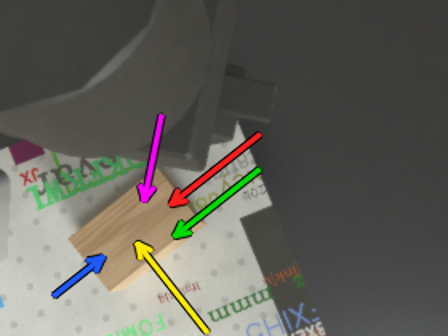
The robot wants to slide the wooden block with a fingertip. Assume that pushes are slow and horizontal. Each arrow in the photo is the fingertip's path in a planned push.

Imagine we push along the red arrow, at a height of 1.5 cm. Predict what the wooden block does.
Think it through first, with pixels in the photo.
The push goes from [259, 135] to [171, 203].
In the photo, it goes mostly left.
The center of mass is at [139, 231].
The push's line passes through the center of mass.
Pushing left, through the center of mass, slides it with almost no turn.
Answer: It slides along with almost no turn.
